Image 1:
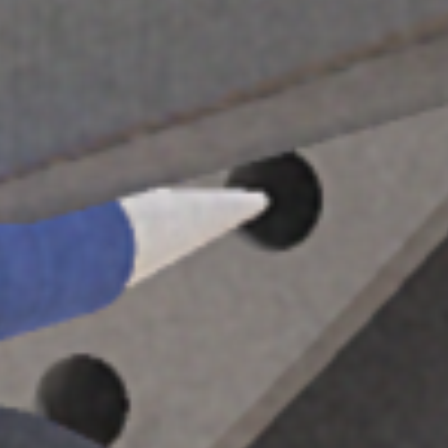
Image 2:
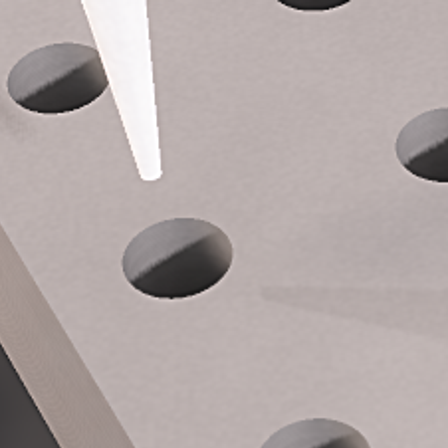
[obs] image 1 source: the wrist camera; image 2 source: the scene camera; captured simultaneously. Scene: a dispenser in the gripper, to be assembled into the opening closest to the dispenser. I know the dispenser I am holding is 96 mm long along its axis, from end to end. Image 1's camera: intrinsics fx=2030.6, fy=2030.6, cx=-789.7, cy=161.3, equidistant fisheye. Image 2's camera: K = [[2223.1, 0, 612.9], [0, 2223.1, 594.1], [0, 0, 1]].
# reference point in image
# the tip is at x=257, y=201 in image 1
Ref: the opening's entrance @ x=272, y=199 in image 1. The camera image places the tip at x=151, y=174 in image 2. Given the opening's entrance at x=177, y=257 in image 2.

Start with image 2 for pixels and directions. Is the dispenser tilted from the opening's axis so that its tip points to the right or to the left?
Left
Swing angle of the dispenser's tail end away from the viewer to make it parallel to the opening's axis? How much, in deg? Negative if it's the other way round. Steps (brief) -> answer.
Tip at x=151, y=174
10 mm back along its center line: x=129, y=71
If it were straight, that would be at x=128, y=86
The difference has a component of 15.6 px away from the viewer
At about 8.19 px/mm, that's 15.6 / 8.19 = 1.9 mm
Its tail end leans asin(1.9 / 10) = 11° that way, so its tip points toward the viewer
=> -11
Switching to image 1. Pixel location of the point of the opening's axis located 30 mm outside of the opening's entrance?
x=202, y=206
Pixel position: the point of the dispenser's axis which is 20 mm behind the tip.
x=168, y=224
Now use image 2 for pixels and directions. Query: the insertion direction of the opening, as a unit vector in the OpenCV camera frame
[0.02, 0.57, 0.82]
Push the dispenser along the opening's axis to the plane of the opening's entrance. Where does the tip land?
x=174, y=264
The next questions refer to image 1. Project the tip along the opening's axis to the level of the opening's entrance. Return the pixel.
x=280, y=199
